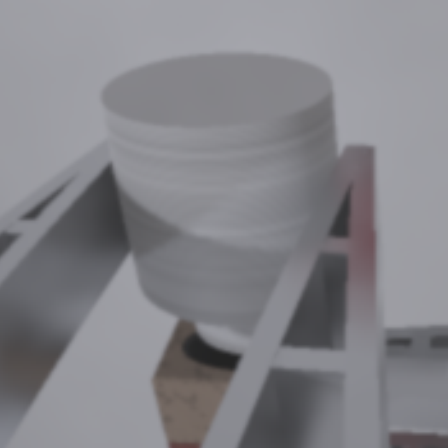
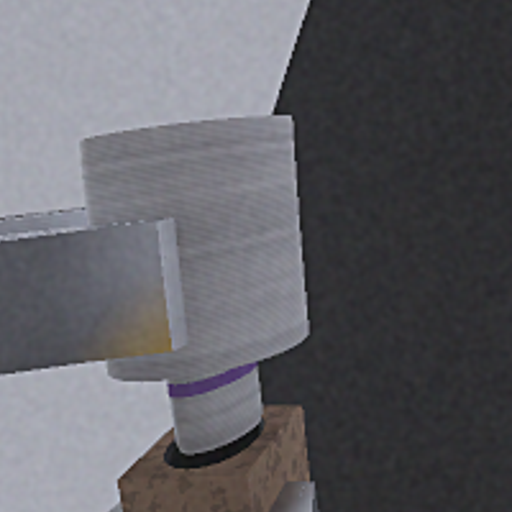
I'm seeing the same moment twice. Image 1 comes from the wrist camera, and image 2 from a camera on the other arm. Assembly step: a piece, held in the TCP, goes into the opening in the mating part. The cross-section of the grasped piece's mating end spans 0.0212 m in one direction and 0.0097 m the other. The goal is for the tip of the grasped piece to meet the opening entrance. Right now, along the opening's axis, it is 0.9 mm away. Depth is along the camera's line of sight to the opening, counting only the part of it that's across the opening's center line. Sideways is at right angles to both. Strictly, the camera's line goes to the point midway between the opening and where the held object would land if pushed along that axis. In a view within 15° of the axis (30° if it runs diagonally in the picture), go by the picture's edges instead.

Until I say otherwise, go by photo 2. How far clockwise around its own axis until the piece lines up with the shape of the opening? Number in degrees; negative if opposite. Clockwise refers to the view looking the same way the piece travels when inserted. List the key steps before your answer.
Across its tip, its midline runs from (197, 431) to (247, 432)
Matched to the opening, that would run from (194, 433) to (249, 430)
So it's rolled about 11° clockwise
=> -11

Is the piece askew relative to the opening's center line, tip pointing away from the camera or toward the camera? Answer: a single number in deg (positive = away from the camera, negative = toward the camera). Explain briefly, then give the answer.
If it were straight, the piece would be seen about 72° from end-on
It's seen about 74° from end-on
Its rear end leans 74 - 72 = 2° away from the camera, so its tip points toward the camera
=> -2

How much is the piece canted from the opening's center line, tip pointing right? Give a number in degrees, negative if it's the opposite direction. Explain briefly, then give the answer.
Tip at (221, 431)
30 mm back along its center line: (197, 237)
If it were straight, that would be at (200, 237)
The difference has a component of 2.9 px left
At about 6.79 px/mm, that's 2.9 / 6.79 = 0.4 mm
Its rear end leans asin(0.4 / 30) = 1° that way, so its tip points right
=> 1

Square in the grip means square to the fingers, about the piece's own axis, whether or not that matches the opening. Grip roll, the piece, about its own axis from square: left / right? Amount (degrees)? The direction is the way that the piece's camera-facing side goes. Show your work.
Across its tip, its midline runs from (197, 431) to (247, 432)
Square in the fingers, that would run from (195, 432) to (248, 431)
So it's rolled about 7° left
=> left, 7 degrees
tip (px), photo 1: (253, 337)
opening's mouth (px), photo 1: (253, 346)
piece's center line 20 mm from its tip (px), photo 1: (235, 238)
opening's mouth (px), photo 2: (215, 438)
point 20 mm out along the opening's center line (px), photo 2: (200, 310)
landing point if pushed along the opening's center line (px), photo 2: (222, 437)
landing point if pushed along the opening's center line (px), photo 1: (253, 342)

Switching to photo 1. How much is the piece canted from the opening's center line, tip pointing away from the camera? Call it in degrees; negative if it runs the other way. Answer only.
1

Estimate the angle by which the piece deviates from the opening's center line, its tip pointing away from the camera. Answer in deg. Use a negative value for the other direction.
1
